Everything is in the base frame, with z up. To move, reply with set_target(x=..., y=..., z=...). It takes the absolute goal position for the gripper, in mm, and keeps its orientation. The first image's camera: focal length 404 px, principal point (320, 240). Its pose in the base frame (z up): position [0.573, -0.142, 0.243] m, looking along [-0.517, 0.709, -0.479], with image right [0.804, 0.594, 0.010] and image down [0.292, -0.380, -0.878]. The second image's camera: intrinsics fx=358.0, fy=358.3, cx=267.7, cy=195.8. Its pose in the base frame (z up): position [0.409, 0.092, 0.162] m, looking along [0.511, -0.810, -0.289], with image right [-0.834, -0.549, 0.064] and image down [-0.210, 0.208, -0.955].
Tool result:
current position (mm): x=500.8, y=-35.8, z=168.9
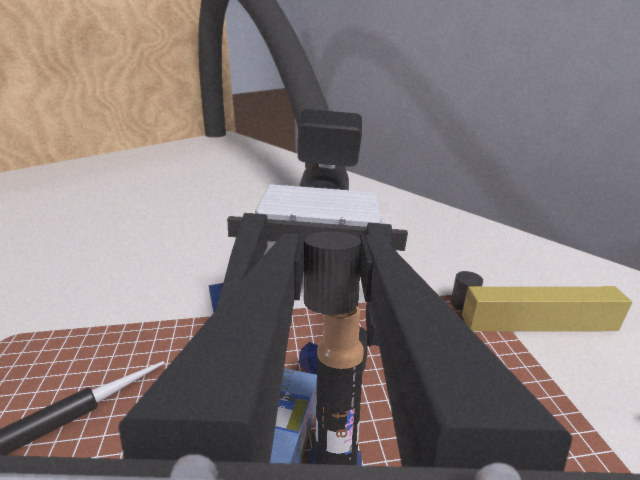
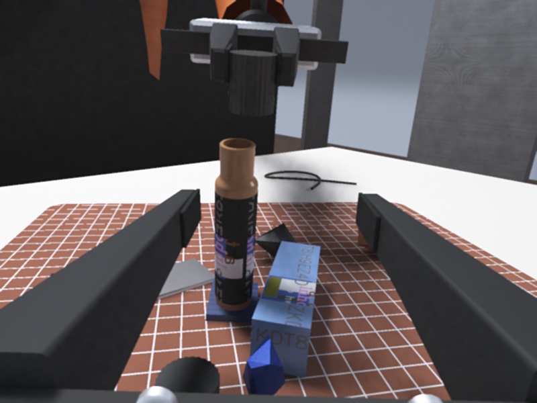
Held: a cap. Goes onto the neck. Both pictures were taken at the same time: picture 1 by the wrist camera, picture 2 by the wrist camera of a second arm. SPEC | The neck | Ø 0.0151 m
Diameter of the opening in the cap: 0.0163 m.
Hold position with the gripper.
set_target(x=500.8, y=-35.8, z=168.9)
